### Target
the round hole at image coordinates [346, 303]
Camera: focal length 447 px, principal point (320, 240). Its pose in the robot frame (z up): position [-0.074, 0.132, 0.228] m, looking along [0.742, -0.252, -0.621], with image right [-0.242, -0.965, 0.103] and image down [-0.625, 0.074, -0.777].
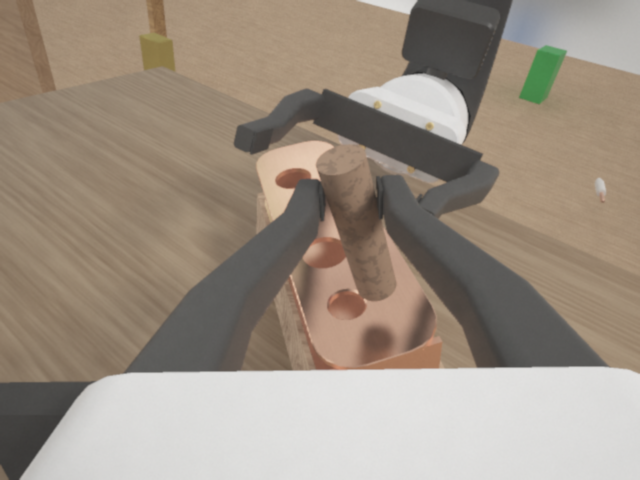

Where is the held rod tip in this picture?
(376, 285)

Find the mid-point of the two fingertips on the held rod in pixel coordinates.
(350, 190)

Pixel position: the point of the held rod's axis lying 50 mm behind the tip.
(350, 193)

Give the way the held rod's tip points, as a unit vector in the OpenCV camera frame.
[0.27, 0.70, 0.66]

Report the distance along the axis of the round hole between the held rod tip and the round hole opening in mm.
18.7 mm

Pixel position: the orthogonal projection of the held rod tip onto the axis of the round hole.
(343, 276)

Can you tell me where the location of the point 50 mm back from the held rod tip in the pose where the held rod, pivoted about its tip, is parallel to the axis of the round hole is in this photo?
(372, 188)

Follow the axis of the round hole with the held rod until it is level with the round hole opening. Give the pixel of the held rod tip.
(377, 313)

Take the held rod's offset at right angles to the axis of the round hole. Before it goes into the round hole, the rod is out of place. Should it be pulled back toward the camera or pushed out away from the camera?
Pushed out

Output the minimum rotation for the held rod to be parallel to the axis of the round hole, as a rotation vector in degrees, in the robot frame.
[9, -1, 0]

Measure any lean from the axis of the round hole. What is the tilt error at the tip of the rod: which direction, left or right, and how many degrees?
Right, 9°

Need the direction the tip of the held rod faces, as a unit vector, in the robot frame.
[-0.01, -0.37, -0.93]

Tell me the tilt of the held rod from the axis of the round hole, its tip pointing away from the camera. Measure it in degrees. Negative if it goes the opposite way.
+1

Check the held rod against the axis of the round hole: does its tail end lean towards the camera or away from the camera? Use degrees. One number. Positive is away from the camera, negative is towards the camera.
-1

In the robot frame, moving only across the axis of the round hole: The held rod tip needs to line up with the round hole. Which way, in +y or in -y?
+y

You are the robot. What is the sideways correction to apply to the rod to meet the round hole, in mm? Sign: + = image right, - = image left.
-13.5 mm

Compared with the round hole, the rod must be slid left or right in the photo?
Left

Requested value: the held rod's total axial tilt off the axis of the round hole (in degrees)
9 degrees
